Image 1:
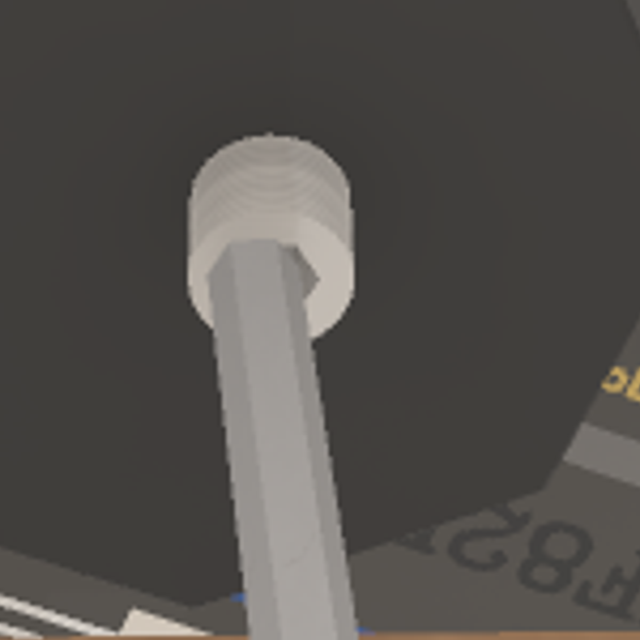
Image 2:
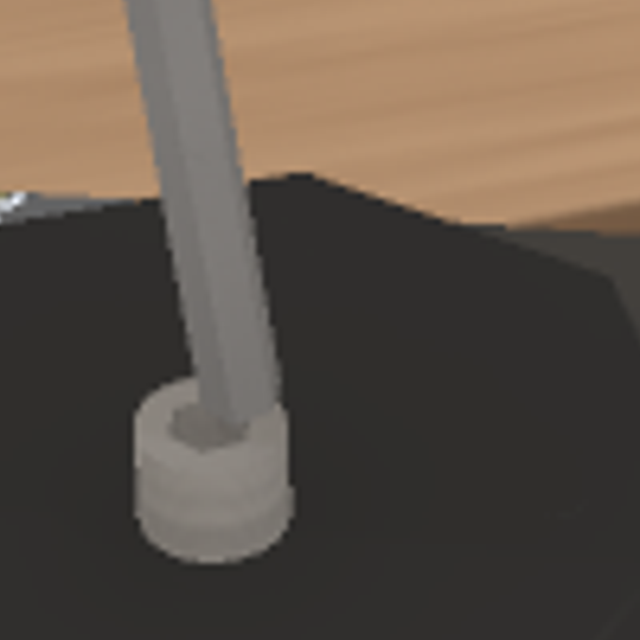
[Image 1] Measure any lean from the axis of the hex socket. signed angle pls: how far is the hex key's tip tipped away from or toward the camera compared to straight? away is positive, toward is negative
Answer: -5°
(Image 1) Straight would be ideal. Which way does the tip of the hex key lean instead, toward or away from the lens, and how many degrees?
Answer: Toward the lens, 5°
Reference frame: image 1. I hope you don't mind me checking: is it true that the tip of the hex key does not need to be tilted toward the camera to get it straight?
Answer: Yes
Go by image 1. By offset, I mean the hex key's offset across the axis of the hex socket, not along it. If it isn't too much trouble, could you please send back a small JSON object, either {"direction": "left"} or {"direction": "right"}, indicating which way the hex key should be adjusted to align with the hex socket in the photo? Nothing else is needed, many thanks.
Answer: {"direction": "right"}
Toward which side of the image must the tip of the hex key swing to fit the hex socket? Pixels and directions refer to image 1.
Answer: Right
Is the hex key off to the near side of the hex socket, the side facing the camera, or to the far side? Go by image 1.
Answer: near
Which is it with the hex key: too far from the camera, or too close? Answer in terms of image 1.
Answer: Too close to the camera, 2.1 mm.
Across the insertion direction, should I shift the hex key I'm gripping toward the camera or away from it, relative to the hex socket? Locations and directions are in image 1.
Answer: I should shift it away from the camera.
